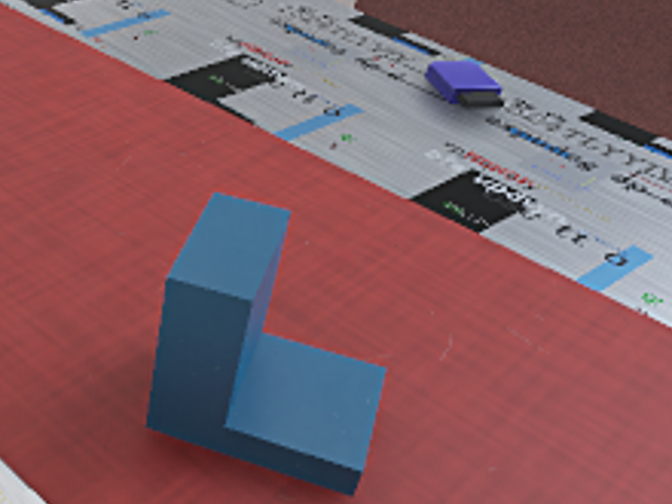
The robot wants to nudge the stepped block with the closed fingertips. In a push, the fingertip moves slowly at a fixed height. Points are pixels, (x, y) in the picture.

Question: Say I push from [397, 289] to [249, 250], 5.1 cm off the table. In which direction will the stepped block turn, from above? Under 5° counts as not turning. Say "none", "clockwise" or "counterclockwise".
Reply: counterclockwise
